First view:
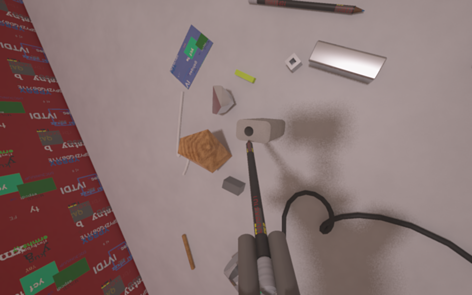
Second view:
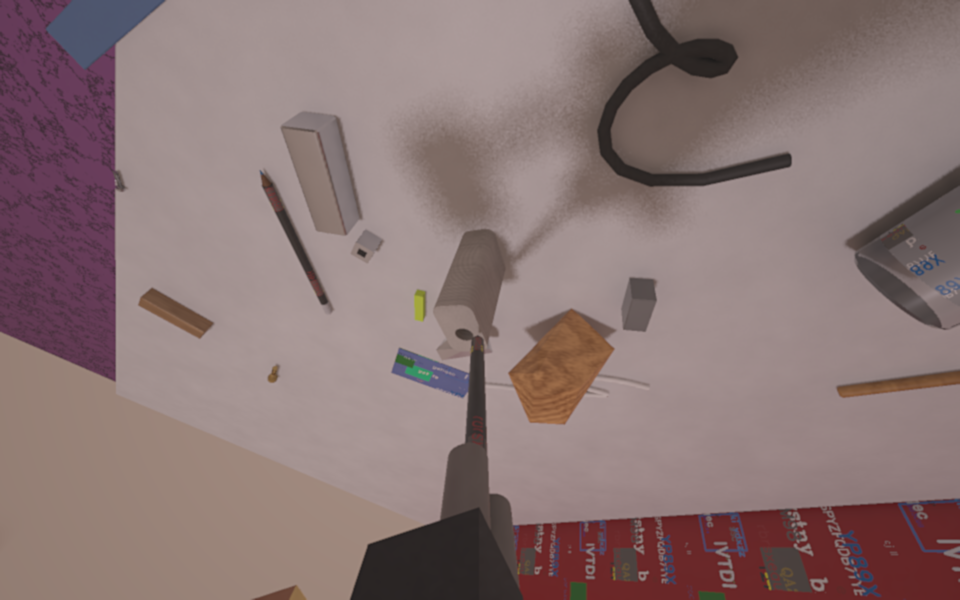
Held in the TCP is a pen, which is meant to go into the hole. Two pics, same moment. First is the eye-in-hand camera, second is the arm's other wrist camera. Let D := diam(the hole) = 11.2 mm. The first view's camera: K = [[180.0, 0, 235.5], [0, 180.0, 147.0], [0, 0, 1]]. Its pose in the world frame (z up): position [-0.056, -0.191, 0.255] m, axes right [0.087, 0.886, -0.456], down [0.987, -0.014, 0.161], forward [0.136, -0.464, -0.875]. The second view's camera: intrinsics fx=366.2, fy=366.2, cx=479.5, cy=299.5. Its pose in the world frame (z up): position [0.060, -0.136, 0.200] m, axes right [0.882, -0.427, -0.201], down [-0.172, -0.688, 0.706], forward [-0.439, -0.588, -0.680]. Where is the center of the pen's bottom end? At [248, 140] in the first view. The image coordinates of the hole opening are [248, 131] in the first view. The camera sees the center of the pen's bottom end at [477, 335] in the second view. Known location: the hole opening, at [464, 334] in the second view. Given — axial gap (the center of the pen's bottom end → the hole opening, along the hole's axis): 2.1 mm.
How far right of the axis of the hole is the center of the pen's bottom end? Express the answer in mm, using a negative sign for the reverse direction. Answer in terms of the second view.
7.6
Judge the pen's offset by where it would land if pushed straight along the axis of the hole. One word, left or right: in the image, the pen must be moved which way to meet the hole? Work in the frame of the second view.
left
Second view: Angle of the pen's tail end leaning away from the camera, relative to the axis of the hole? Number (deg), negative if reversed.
-33
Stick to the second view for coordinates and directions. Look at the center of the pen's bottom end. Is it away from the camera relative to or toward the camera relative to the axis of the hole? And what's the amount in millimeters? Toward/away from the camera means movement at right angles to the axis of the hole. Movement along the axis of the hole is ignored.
Toward, 5.6 mm
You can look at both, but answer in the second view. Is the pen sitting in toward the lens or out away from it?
in
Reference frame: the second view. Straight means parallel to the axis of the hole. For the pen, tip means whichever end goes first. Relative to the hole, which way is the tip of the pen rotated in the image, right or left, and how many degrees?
Left, 4 degrees
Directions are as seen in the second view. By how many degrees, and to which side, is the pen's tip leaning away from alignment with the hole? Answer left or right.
4 degrees, left
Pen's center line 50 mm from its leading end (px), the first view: [252, 167]
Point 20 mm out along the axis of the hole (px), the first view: [240, 132]
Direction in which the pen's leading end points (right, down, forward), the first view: [0.00, -0.51, 0.86]
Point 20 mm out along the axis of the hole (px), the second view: [455, 362]
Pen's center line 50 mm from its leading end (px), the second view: [477, 375]
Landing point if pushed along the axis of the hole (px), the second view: [478, 332]
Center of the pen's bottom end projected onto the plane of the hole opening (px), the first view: [249, 139]
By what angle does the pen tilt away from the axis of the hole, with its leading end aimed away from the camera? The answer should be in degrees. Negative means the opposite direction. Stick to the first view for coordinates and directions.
21
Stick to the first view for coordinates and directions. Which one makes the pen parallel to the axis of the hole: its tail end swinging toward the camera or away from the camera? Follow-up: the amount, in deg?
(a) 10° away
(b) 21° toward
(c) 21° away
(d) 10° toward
c
